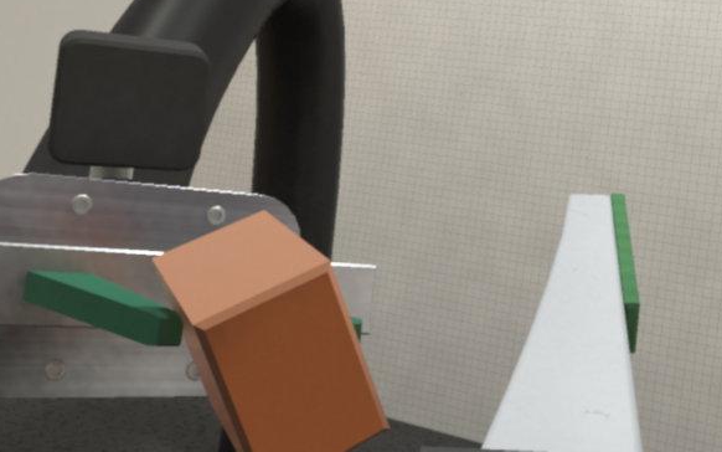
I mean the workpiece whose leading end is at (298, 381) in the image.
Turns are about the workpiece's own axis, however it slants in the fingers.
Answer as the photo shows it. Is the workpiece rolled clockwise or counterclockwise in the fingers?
Counterclockwise

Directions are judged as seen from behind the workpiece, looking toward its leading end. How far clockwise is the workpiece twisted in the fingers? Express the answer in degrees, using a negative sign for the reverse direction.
+29.4

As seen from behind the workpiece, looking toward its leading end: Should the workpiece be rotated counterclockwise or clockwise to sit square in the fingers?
Counterclockwise

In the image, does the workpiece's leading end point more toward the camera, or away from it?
Toward
